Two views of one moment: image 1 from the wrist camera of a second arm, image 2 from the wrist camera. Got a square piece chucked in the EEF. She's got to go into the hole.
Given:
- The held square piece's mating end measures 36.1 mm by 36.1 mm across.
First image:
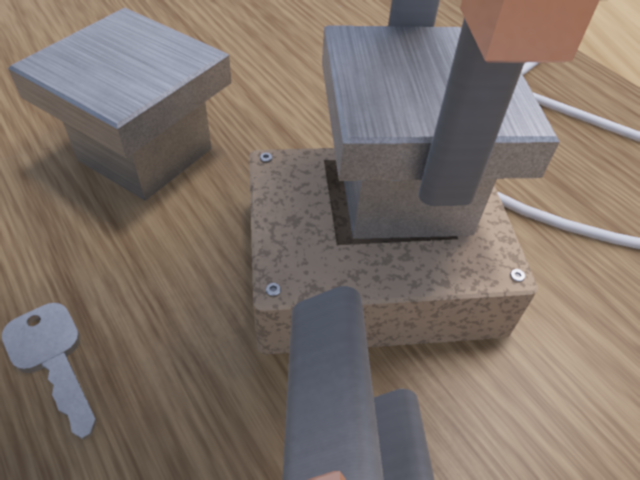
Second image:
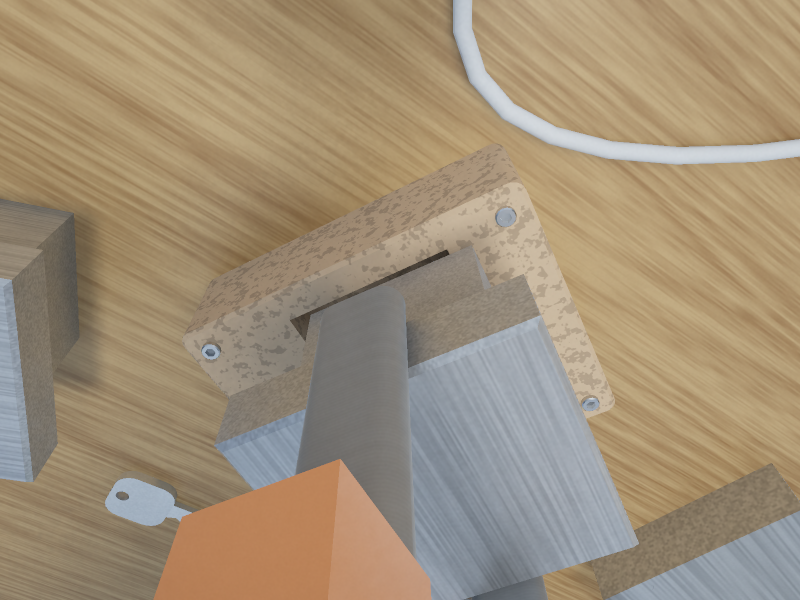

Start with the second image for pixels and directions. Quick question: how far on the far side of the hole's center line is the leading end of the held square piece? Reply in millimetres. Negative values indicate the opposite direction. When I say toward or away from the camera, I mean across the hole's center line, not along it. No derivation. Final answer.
-1.8
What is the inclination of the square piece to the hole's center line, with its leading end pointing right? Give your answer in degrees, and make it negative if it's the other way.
0
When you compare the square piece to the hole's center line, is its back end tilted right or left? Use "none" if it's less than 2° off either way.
none
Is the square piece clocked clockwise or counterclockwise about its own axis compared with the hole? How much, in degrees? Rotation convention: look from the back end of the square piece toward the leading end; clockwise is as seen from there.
clockwise, 1°
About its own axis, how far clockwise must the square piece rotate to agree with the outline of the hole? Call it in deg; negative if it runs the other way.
-1
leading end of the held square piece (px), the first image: (403, 193)
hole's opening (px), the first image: (387, 197)
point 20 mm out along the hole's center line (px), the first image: (397, 148)
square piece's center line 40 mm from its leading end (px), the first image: (429, 83)
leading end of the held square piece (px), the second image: (426, 347)
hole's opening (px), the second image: (405, 350)
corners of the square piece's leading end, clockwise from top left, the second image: (310, 314), (471, 244), (533, 376), (387, 431)
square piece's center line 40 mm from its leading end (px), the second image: (440, 491)
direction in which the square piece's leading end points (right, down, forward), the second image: [-0.02, -0.51, 0.86]
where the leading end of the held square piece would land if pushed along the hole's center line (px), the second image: (425, 342)
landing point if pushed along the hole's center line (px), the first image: (402, 197)
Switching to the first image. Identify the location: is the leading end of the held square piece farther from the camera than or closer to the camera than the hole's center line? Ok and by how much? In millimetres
farther, 1.5 mm
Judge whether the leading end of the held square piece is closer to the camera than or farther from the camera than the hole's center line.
farther
